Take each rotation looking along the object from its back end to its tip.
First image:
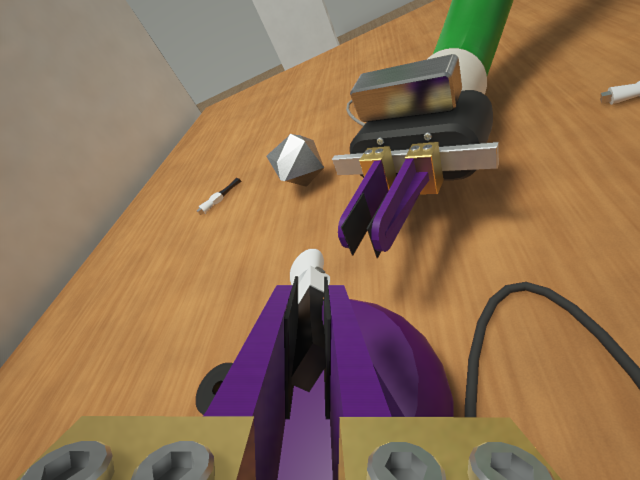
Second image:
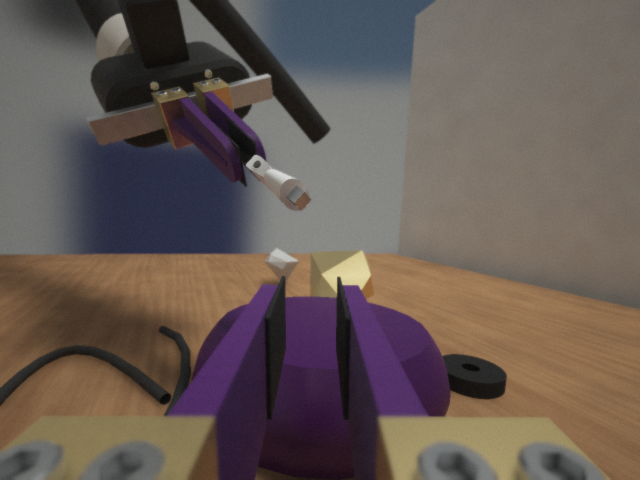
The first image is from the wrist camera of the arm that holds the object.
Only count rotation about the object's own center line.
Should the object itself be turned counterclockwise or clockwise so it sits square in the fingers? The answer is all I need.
counterclockwise
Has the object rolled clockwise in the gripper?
yes
